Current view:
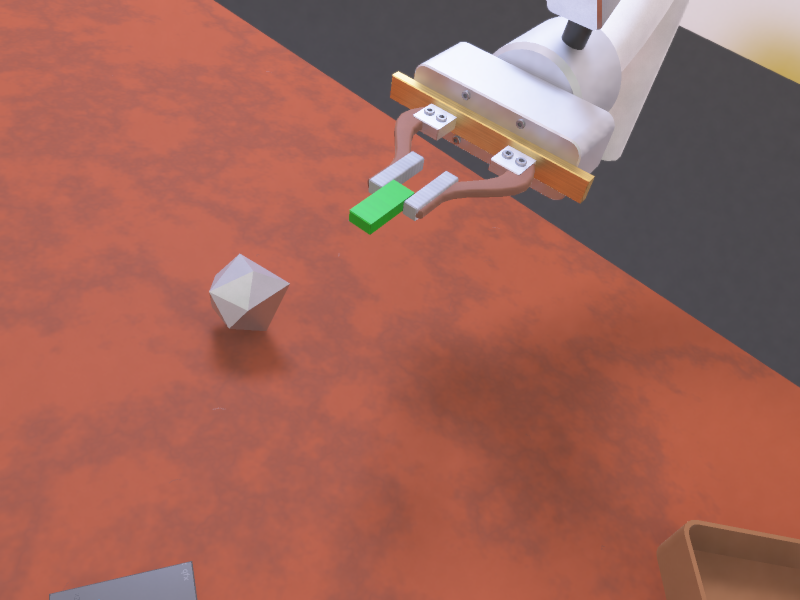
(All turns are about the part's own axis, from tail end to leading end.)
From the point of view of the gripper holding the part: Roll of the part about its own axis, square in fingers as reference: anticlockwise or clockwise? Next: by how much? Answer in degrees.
0°
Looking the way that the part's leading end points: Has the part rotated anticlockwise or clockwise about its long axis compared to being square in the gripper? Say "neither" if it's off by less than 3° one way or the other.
neither
